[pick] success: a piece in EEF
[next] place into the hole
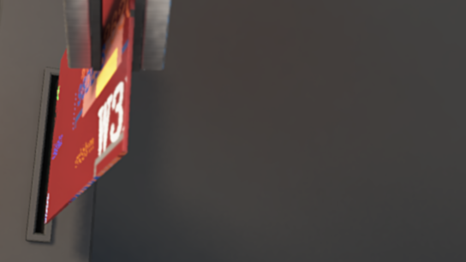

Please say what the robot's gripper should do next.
It's lined up and straight, so push it straight in.
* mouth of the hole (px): [48, 149]
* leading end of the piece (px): [54, 137]
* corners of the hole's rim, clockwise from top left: [51, 73], [60, 75], [44, 233], [35, 232]
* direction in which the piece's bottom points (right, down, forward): [-0.29, 0.34, 0.89]
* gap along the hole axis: 15.2 mm
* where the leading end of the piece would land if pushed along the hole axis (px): [46, 150]
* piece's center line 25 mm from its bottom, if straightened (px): [69, 113]
